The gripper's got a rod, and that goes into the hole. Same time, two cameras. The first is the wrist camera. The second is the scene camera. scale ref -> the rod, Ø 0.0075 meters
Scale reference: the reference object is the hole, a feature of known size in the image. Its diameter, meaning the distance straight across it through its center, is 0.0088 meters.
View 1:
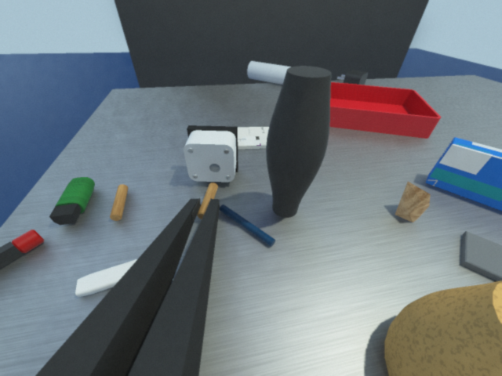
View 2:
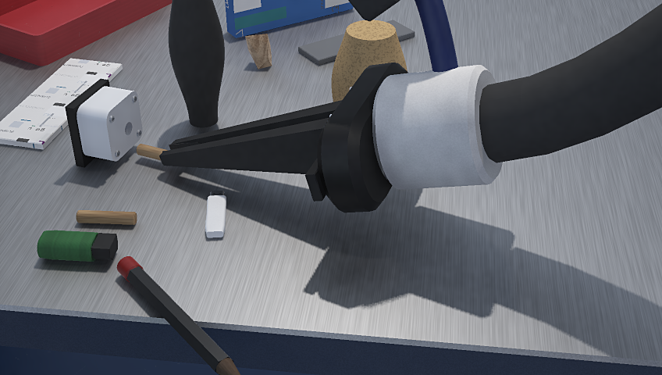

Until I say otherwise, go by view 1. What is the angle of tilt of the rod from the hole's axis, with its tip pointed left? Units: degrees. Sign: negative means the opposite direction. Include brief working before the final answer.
Tip at [213, 185]
30 mm back along its center line: [203, 212]
If it were straight, that would be at [207, 212]
The difference has a component of 3.9 px left
At about 1.41 px/mm, that's 3.9 / 1.41 = 2.8 mm
Its back end leans asin(2.8 / 30) = 5° that way, so its tip points right
So: -5
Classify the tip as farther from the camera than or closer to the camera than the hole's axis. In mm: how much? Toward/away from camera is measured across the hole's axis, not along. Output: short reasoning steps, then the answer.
View 1: tip at [213, 185], hole at [214, 168]
View 2: tip at [139, 149], hole at [128, 128]
Let g be the gap along the axis, d the offset away from view 1's camera, and s the offset to the right in view 1
s ≈ 2.2 mm
In view 1 it looks 14.4 mm out along the axis: 0.61 g + 0.8 d - 0.01 s = 14.4
In view 2 it looks 8.9 mm out along the axis: 0.87 g + 0.16 d + 0.47 s = 8.9
Solving: g = 6.7 mm, d = 12.9 mm
So: 12.9 mm farther
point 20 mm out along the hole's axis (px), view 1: [211, 184]
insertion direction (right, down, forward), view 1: [0.02, -0.66, 0.75]
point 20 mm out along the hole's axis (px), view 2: [156, 133]
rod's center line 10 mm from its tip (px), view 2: [152, 152]
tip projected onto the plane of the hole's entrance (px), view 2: [130, 147]
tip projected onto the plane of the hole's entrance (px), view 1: [214, 180]
